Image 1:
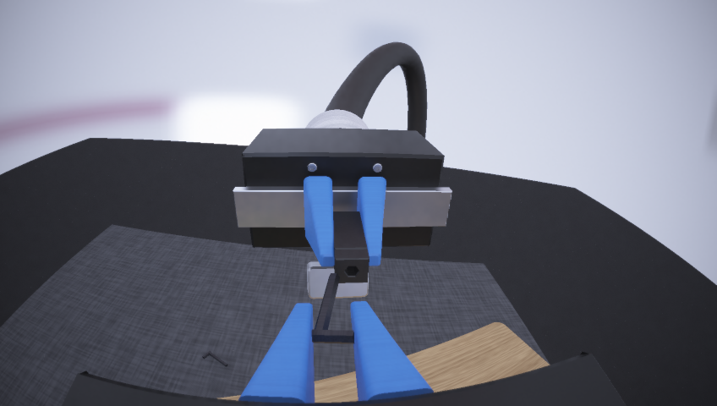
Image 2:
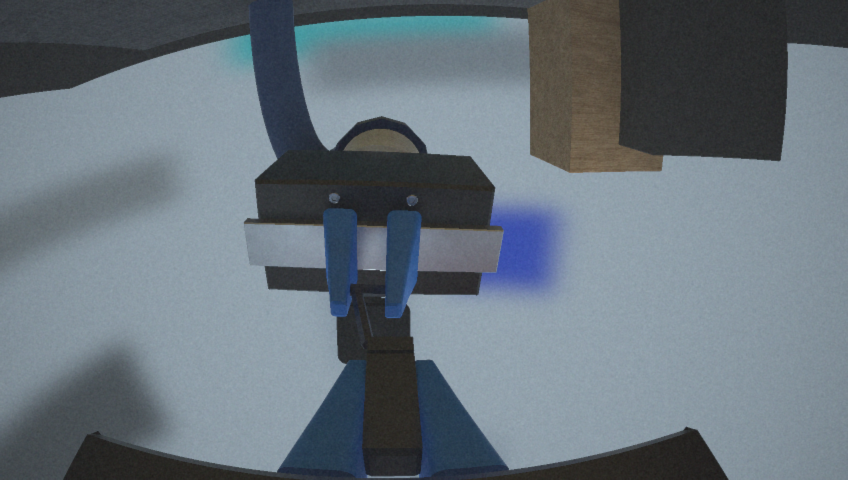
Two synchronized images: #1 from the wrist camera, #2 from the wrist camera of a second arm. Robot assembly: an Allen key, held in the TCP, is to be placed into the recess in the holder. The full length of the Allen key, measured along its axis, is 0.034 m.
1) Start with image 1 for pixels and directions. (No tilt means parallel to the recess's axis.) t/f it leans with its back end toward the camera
true
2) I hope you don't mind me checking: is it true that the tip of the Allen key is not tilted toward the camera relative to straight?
Yes
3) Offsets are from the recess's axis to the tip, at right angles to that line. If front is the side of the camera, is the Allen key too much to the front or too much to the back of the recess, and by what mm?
Too much to the back, 1 mm.
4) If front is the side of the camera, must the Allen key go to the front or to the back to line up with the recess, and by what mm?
To the front, 1 mm.
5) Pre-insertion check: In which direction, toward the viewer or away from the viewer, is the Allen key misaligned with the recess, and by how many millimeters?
Away from the viewer, 1 mm
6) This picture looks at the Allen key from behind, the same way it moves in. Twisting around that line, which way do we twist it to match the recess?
Clockwise.
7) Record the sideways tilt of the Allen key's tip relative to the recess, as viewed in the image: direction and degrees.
Right, 10.7°
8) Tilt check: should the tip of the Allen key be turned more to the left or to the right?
left
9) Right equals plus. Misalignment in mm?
-7 mm
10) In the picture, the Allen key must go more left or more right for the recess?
More right
